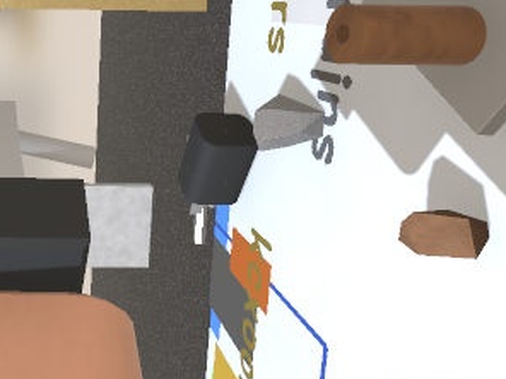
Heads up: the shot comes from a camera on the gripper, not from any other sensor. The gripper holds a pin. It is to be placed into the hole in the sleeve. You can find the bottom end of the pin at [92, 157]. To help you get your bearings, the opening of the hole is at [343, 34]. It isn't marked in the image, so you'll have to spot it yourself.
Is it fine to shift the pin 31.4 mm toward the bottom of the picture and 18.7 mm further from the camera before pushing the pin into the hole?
No. That move goes the wrong way. Tilt the pin's back end 12 degrees toward the bottom of the picture, pivoting on its tip. Shift the pin 31.4 mm toward the top of the picture and 18.7 mm further from the camera. Then push it straight in.
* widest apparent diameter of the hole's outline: 20 px
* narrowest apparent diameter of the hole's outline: 13 px
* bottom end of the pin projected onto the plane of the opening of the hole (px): [394, 161]
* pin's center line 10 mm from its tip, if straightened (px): [48, 157]
